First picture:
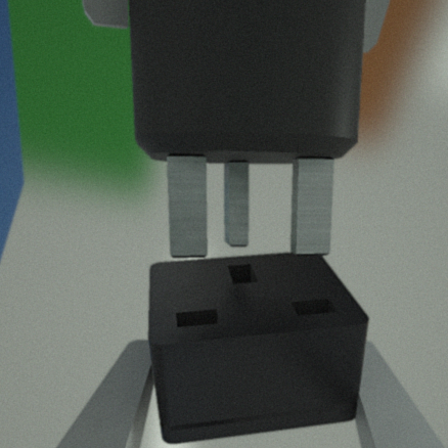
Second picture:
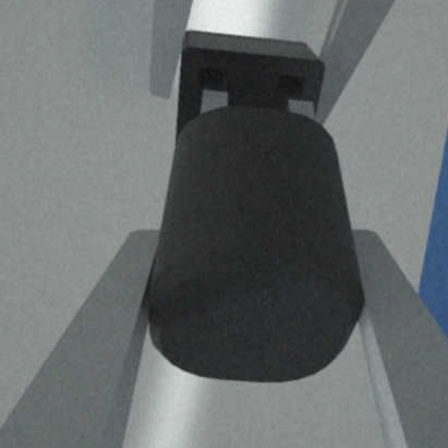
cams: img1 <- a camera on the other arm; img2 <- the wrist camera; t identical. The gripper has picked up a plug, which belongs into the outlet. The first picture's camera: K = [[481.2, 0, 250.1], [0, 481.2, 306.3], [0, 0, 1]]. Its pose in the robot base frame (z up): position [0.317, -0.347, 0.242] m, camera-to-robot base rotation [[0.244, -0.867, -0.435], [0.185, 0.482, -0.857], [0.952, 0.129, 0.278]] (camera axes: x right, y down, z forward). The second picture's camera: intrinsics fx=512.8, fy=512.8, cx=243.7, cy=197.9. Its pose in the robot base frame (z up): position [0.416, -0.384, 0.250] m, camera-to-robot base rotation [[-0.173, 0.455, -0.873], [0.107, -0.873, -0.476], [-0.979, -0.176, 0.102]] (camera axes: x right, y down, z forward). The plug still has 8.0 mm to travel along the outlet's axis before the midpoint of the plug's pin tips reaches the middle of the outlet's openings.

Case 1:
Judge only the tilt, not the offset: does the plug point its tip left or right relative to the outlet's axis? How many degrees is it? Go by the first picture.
1° left

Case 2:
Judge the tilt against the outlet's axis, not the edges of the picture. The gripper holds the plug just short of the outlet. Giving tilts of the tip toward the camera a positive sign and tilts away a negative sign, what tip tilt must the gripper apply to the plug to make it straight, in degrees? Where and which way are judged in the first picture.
-16°

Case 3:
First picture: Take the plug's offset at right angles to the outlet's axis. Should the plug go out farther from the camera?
No
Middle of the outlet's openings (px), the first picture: (248, 289)
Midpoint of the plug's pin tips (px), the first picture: (241, 249)
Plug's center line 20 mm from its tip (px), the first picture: (242, 142)
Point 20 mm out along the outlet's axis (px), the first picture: (246, 191)
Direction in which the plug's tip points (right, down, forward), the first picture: [-0.01, 0.97, 0.24]
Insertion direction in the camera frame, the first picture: [0.01, 0.87, 0.49]
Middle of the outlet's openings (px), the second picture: (247, 114)
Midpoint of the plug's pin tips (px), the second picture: (252, 130)
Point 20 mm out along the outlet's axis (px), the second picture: (254, 141)
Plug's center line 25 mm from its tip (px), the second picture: (252, 193)
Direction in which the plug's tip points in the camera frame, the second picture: [0.01, -0.69, 0.72]
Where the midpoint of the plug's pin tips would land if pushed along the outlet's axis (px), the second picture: (249, 120)
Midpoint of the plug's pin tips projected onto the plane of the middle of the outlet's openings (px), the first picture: (242, 285)
